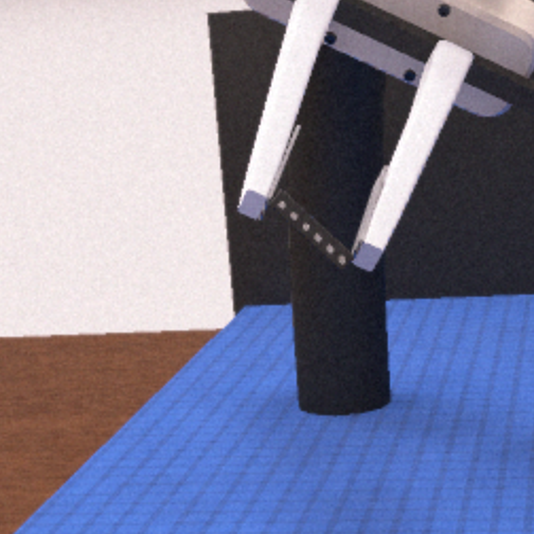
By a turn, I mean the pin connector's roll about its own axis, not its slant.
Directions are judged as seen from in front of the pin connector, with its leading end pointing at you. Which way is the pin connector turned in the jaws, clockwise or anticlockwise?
clockwise
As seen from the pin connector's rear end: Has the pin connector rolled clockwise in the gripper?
no
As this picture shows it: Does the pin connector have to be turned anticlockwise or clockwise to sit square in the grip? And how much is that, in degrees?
18 deg anticlockwise
